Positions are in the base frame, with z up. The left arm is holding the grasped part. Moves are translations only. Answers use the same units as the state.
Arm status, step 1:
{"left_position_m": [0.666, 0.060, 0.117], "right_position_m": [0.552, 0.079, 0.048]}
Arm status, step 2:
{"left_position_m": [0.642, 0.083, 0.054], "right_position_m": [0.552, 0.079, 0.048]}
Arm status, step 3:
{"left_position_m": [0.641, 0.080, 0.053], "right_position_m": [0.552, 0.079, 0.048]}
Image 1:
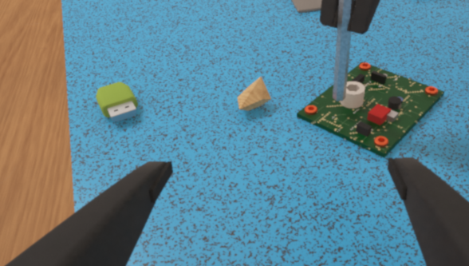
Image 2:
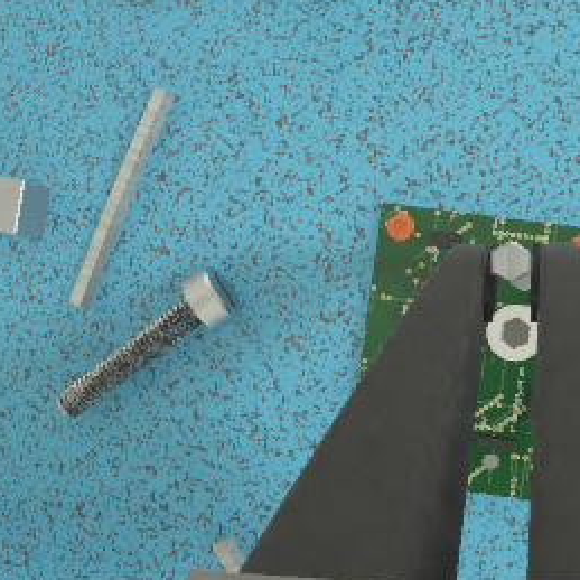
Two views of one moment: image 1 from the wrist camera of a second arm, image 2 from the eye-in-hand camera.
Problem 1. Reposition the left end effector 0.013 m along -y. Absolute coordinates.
[0.641, 0.067, 0.053]

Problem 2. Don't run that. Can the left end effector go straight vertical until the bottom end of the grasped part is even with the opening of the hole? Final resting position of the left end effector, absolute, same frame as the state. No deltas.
[0.641, 0.080, 0.053]
